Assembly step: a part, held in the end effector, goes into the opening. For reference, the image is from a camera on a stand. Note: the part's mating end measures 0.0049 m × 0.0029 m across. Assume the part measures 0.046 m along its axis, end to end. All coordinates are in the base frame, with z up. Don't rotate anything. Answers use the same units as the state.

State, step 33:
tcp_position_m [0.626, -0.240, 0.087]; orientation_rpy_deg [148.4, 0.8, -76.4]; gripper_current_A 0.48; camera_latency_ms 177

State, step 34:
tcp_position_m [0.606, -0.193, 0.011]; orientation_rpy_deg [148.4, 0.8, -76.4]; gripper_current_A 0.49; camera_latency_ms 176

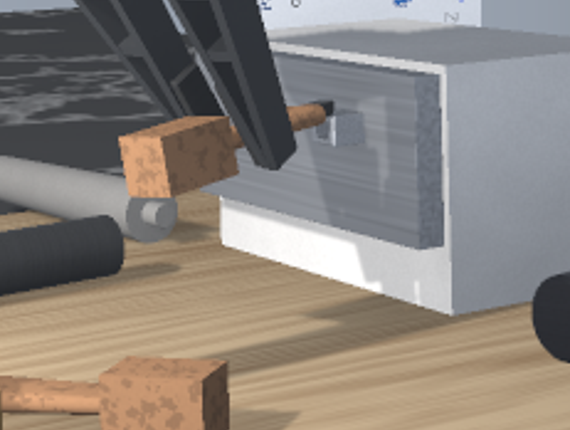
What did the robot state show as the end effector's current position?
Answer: [0.606, -0.193, 0.011]
